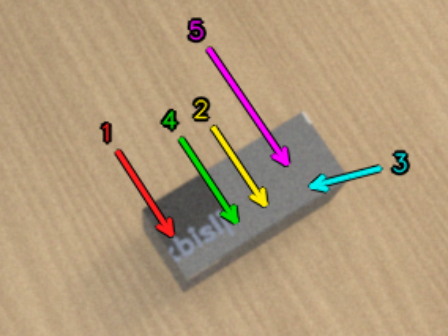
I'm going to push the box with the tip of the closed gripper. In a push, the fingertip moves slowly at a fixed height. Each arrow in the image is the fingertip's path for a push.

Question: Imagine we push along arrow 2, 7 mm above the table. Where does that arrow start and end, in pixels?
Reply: From [213, 128] to [264, 203]

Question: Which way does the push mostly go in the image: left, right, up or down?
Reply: down

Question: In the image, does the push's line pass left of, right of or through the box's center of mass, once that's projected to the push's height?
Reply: Right of it

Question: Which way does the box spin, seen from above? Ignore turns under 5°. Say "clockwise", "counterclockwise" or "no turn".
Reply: clockwise
